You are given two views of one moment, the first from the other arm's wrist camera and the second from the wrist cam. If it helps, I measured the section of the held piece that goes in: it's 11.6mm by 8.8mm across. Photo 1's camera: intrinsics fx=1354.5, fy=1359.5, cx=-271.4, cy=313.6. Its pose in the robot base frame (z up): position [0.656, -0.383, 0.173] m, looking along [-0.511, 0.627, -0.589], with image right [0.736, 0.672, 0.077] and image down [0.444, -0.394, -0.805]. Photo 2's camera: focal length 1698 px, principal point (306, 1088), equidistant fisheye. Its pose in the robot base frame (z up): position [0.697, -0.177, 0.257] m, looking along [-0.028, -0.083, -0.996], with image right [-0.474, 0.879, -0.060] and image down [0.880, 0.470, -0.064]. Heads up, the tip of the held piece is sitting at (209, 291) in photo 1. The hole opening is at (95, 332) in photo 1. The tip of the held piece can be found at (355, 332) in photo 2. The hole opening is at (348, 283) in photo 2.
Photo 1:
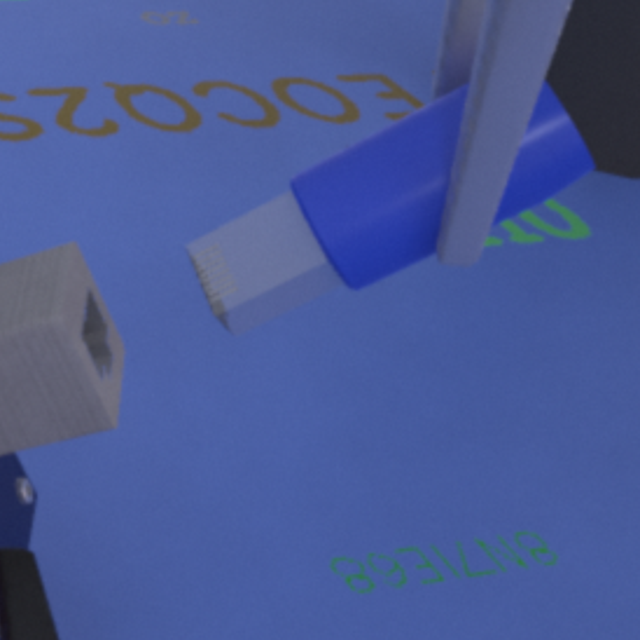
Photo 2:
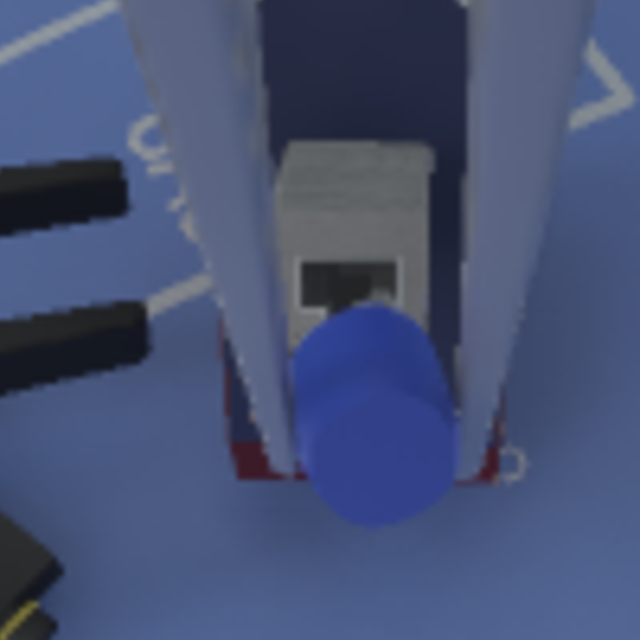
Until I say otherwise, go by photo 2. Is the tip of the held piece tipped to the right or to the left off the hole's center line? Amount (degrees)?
5° left
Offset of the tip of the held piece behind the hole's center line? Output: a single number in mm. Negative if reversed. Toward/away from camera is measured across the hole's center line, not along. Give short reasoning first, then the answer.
Photo 2: tip at (355, 332), hole at (348, 283)
Photo 1: tip at (209, 291), hole at (95, 332)
Let g be the gap along the axis, d the offset away from photo 2's camera, and s the offset to the right in photo 2
s ≈ 1.6 mm
In photo 2 it looks 5.9 mm out along the axis: 0.42 g + 0.91 d - 0.01 s = 5.9
In photo 1 it looks 15.2 mm out along the axis: 0.97 g + 0.11 d + 0.23 s = 15.2
Solving: g = 15.4 mm, d = -0.6 mm
Answer: -0.6
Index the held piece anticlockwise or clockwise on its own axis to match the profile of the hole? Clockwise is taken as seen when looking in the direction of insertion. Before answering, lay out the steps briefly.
Across its tip, its midline runs from (312, 355) to (398, 309)
Matched to the hole, that would run from (306, 333) to (404, 331)
So it's rolled about 28° anticlockwise
Answer: clockwise
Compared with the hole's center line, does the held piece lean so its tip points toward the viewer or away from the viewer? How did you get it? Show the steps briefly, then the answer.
Tip at (355, 332)
30 mm back along its center line: (373, 414)
If it were straight, that would be at (341, 458)
The difference has a component of 44.9 px toward the viewer
At about 8.2 px/mm, that's 44.9 / 8.2 = 5.5 mm
Its back end leans asin(5.5 / 30) = 11° that way, so its tip points away from the viewer
Answer: away
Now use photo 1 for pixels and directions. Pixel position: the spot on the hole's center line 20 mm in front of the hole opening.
(246, 292)
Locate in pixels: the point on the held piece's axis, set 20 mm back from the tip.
(359, 215)
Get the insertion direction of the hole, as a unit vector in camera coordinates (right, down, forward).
[-0.83, 0.27, 0.49]
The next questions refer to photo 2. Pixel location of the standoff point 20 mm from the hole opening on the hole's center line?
(339, 353)
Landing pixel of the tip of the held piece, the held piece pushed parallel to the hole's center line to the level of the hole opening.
(361, 279)
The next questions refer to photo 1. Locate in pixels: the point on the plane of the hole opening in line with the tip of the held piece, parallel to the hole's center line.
(94, 322)
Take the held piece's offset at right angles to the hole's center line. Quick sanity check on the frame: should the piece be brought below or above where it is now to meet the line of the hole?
Below
